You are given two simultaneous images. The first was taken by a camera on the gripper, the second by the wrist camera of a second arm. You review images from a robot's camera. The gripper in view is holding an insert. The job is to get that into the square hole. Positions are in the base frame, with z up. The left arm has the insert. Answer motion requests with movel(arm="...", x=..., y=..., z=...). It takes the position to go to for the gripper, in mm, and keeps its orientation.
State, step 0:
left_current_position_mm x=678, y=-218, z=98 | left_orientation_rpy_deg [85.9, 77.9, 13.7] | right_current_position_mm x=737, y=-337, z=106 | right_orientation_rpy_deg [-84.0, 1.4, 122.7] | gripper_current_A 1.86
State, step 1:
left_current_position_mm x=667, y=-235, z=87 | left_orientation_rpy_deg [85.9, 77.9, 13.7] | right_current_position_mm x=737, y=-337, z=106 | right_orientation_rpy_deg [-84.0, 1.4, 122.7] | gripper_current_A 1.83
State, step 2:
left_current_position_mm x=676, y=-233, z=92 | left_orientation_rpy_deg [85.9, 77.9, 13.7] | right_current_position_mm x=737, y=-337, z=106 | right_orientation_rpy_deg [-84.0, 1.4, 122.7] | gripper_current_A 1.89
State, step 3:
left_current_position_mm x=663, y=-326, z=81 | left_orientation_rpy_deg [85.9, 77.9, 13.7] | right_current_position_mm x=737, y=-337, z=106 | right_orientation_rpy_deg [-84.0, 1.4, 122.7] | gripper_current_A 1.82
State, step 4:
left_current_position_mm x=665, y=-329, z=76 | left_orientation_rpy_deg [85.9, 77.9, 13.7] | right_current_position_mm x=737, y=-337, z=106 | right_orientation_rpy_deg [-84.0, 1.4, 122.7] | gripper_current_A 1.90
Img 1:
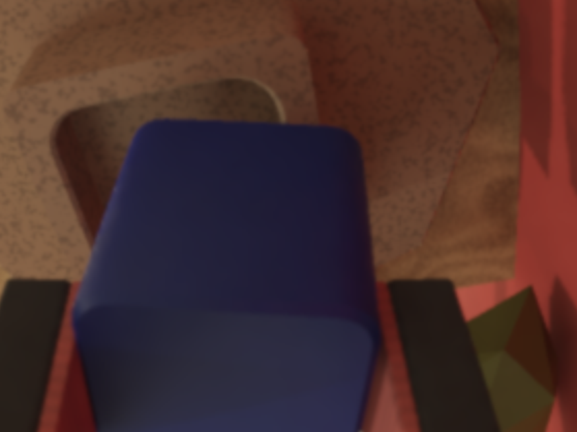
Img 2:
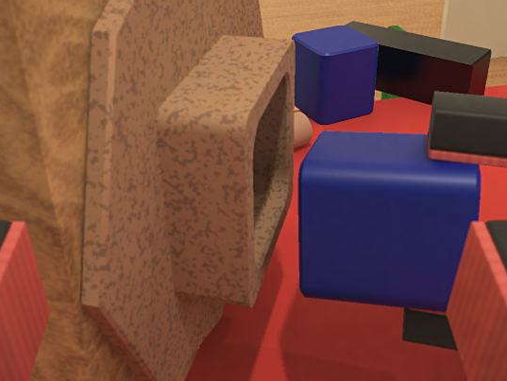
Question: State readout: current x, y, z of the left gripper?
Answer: x=665, y=-329, z=76
